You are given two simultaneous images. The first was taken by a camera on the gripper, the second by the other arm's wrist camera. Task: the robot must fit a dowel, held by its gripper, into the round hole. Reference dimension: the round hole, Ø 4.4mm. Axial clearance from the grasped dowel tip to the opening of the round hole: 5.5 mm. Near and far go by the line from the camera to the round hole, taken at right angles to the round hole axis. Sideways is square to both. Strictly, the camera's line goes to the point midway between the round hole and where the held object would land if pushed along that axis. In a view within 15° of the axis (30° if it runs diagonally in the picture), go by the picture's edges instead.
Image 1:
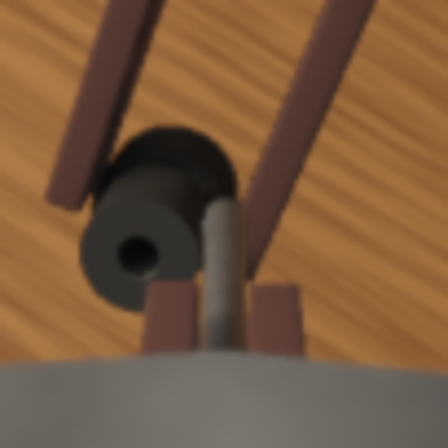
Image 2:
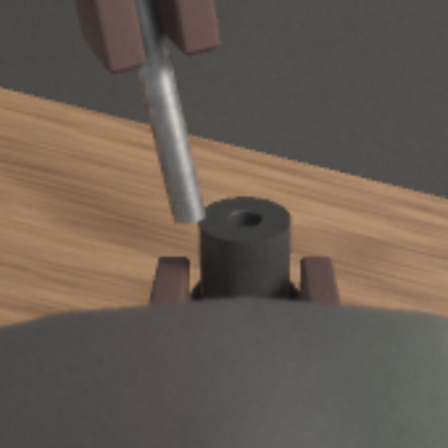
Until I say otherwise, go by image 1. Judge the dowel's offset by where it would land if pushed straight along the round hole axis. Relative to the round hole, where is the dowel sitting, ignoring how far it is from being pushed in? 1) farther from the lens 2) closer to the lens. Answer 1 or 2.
2
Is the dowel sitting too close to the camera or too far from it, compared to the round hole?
Too close
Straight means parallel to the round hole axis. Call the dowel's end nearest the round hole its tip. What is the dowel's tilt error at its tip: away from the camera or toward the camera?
The tip is off by 12.5° toward the camera.
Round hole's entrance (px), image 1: (138, 257)
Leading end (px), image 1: (226, 216)
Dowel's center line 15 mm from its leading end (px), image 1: (223, 312)
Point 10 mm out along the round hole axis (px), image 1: (120, 292)
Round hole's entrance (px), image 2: (244, 218)
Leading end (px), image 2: (189, 218)
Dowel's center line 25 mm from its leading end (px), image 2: (141, 14)
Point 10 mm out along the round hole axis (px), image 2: (244, 151)
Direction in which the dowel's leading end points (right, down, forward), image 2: [0.20, 0.91, 0.36]
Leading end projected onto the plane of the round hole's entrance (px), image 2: (191, 255)
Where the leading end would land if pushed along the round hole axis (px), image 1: (233, 199)
